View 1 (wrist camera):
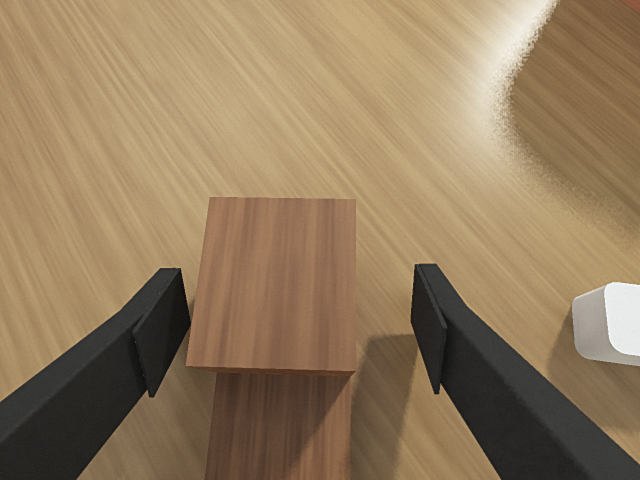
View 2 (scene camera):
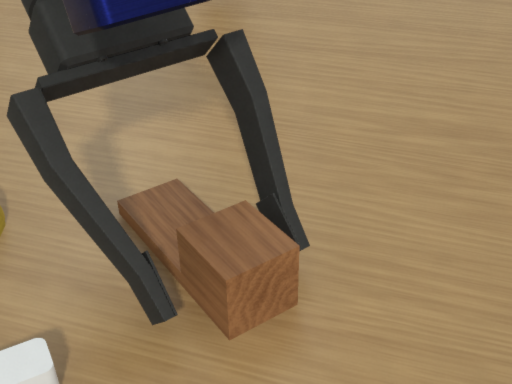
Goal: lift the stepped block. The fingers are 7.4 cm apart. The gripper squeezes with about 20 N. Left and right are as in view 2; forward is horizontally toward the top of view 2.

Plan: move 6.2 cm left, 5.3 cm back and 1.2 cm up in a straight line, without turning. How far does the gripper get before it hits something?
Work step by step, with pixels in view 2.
Path of the gripper's tip: [234, 284] to [83, 351]
Height above the table: 1.1 cm to 2.3 cm
After 1.2 cm, a finger hits the stepped block at [246, 224].
Answer: About 1.2 cm
